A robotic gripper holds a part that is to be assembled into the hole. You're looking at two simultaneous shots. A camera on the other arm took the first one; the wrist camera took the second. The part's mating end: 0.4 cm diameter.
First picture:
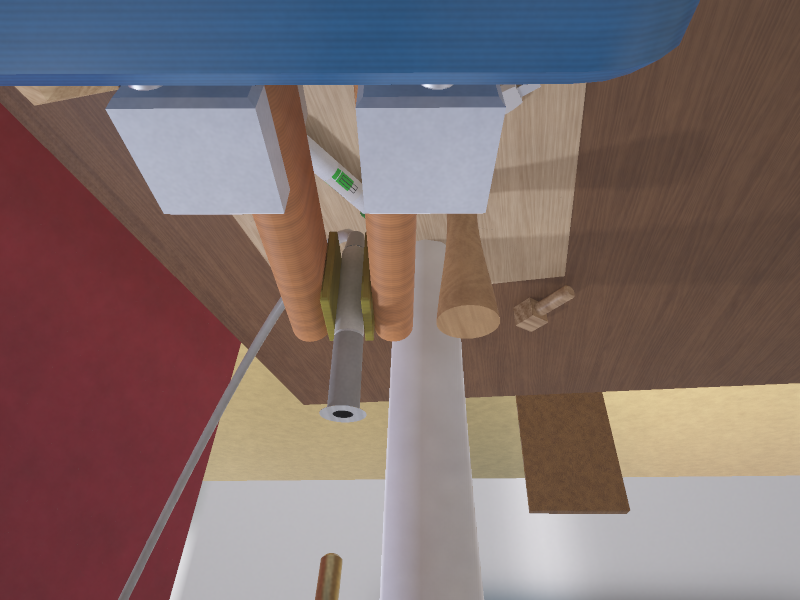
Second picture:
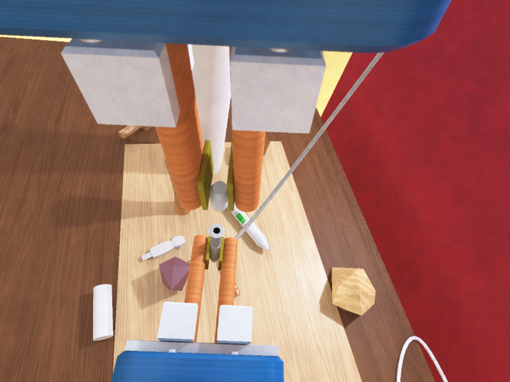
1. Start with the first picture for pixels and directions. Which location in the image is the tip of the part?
(332, 556)
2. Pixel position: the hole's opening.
(342, 414)
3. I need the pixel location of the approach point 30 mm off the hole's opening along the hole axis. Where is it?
(330, 576)
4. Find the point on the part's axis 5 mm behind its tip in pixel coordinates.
(328, 586)
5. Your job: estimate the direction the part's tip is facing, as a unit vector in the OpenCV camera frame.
[0.00, -0.56, 0.83]
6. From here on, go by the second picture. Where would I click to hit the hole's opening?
(216, 230)
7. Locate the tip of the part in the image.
(218, 208)
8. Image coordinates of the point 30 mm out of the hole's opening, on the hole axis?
(218, 206)
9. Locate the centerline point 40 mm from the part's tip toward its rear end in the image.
(219, 193)
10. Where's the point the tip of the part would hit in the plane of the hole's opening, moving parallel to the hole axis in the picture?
(216, 230)
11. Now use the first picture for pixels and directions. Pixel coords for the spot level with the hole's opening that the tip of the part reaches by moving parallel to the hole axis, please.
(343, 414)
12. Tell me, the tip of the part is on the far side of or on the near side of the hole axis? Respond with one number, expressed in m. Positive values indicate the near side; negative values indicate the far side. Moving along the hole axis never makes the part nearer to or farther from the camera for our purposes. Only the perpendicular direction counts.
-0.0001
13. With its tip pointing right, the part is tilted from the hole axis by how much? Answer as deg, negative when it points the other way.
3
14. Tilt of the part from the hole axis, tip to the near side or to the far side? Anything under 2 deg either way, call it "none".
far side
